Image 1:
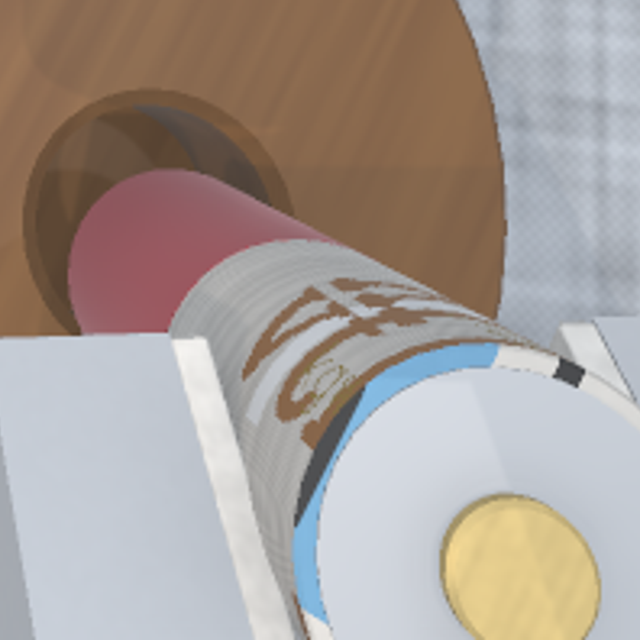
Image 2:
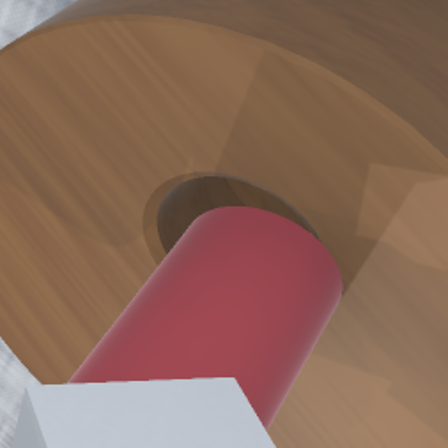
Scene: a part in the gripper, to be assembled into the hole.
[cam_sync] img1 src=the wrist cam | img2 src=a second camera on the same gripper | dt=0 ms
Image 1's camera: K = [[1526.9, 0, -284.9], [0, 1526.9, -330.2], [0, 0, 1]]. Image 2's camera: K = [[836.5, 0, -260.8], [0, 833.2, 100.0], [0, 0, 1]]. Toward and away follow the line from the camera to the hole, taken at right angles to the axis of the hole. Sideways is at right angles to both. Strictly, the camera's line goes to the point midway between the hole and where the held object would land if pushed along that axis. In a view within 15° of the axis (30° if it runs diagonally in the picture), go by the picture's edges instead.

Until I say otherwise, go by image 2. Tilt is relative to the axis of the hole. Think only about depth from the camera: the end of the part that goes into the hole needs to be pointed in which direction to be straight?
Away from the camera

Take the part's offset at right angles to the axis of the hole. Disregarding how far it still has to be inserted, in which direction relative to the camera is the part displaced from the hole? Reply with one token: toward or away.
toward

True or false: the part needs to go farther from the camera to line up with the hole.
True

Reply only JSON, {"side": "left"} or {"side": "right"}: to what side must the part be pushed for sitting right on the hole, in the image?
{"side": "left"}

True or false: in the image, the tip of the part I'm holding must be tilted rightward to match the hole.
True

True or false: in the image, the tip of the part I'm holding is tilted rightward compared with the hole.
False
